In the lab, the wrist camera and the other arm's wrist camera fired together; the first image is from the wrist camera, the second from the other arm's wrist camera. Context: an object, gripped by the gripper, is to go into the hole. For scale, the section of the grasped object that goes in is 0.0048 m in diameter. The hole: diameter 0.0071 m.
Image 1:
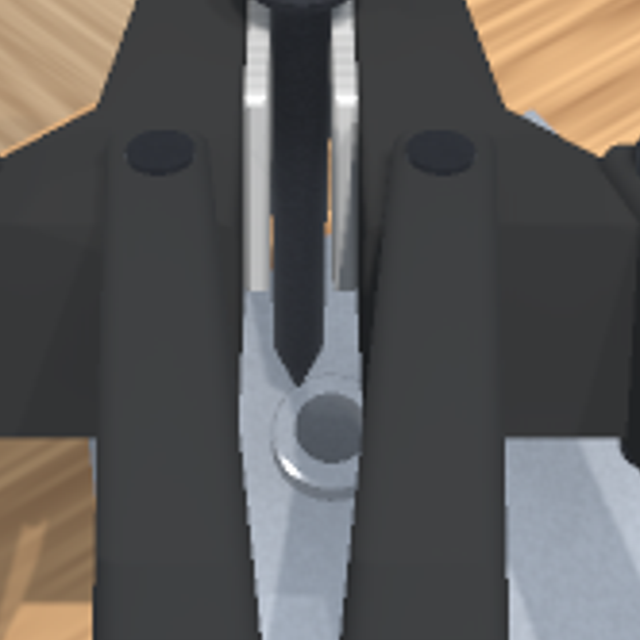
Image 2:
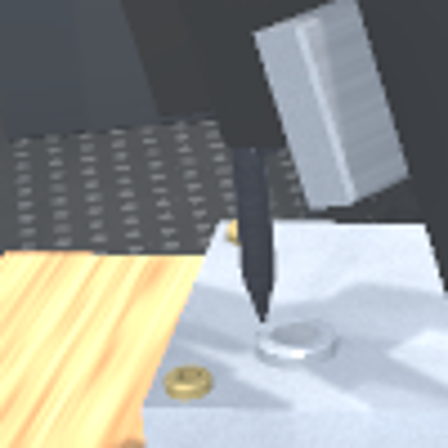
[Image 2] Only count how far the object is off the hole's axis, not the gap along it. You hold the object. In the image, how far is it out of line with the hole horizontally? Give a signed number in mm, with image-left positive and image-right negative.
+4.4 mm
